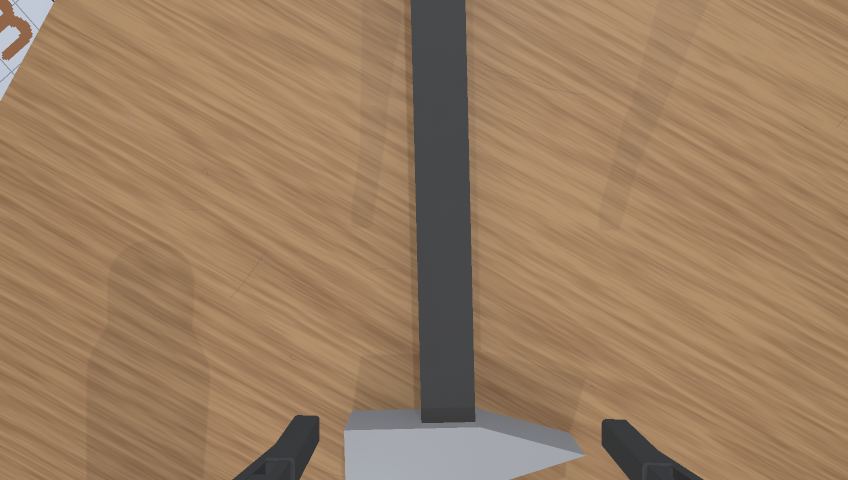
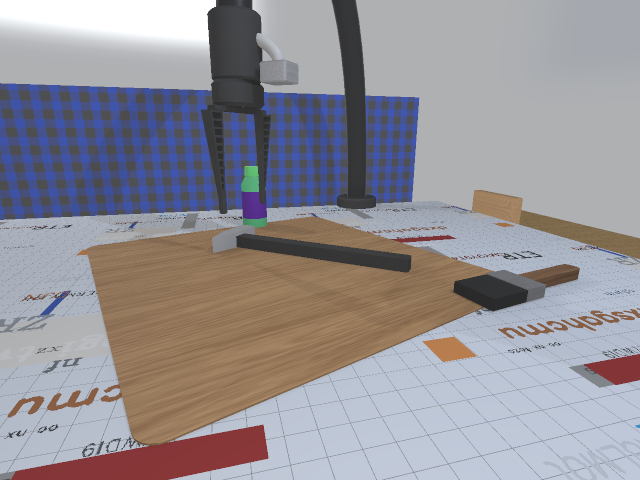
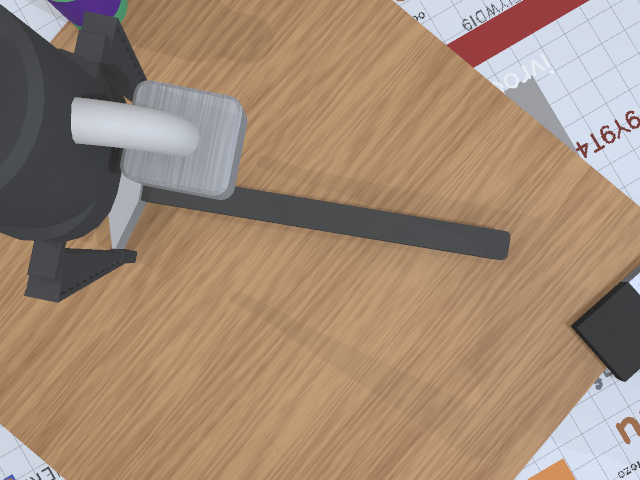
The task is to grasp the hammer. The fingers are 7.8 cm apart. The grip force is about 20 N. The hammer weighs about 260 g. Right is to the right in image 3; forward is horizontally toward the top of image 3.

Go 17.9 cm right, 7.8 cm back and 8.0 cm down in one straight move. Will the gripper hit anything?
Yes.
